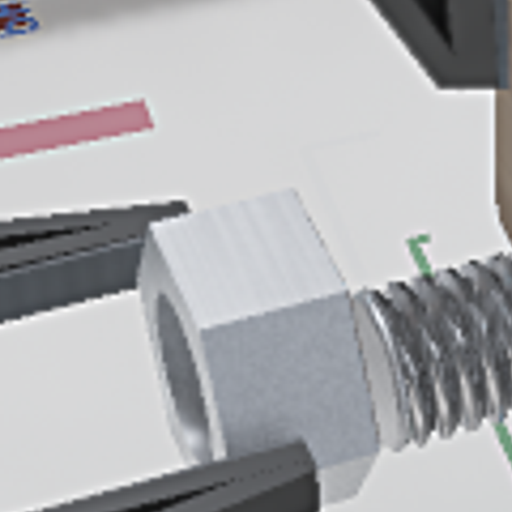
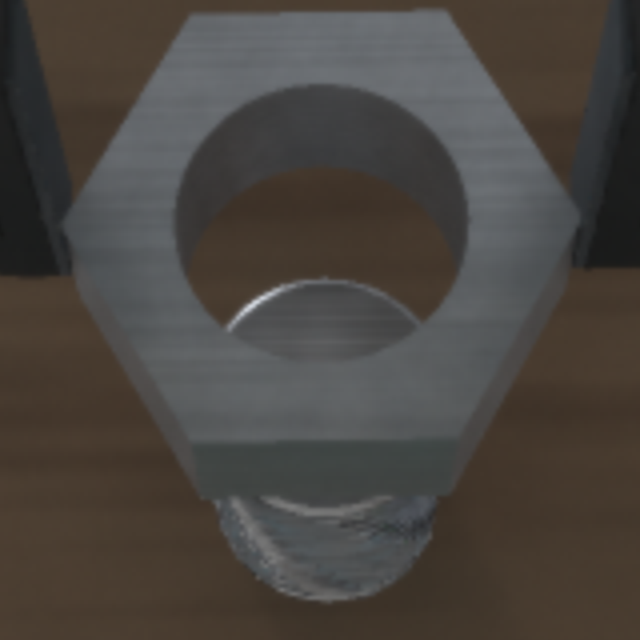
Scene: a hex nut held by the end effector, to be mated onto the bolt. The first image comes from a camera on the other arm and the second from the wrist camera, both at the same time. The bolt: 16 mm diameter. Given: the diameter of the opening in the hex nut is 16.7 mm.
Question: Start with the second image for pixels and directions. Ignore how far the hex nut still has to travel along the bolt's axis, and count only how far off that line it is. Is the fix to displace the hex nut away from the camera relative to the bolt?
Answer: No

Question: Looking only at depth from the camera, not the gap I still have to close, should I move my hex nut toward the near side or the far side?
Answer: Toward the near side.
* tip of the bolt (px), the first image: (371, 373)
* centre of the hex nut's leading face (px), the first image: (327, 343)
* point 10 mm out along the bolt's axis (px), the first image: (268, 401)
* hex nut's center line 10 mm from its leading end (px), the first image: (222, 372)
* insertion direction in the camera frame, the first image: [0.92, -0.23, 0.30]
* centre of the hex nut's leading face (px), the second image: (322, 294)
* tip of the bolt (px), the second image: (325, 394)
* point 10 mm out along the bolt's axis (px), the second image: (324, 347)
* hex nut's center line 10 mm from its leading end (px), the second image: (321, 241)
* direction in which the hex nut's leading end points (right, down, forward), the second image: [0.01, 0.30, 0.95]
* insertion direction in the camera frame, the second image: [0.01, 0.30, 0.95]
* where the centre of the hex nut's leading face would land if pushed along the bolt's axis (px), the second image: (322, 314)
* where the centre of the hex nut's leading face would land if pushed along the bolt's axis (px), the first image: (369, 331)
